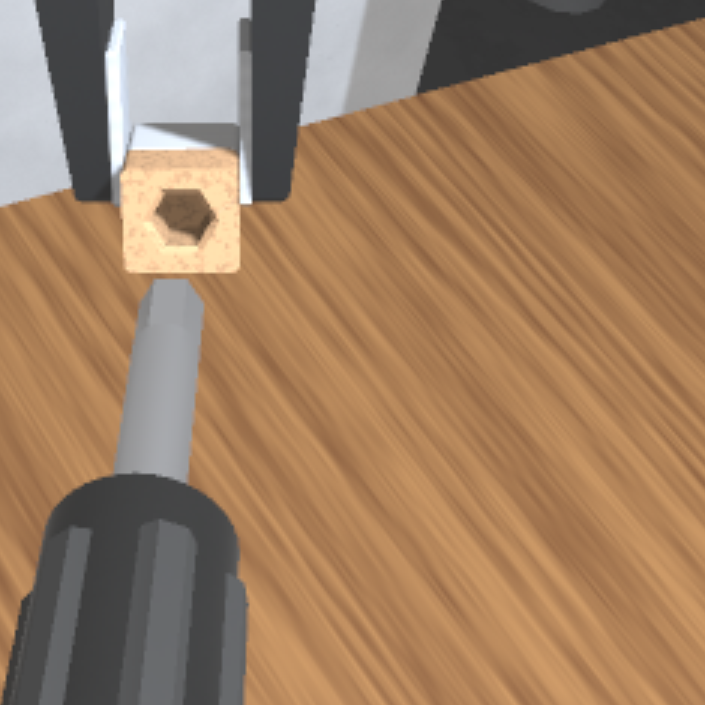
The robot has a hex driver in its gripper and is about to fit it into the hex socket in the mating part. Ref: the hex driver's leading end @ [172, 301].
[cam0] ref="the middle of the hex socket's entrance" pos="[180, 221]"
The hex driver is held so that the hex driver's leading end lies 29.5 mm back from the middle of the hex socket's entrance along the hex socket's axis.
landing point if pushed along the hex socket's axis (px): [180, 222]
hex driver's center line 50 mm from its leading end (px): [134, 606]
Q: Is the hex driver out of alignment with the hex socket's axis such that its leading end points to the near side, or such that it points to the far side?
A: near side
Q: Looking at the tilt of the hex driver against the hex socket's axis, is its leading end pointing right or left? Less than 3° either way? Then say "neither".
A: neither
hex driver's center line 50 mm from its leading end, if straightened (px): [150, 505]
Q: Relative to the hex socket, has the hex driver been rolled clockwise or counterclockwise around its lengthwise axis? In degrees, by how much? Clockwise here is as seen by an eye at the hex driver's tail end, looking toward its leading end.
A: clockwise, 0.1°
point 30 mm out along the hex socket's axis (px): [172, 302]
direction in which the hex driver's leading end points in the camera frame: [0.03, -0.64, 0.77]
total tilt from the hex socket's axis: 12.6°
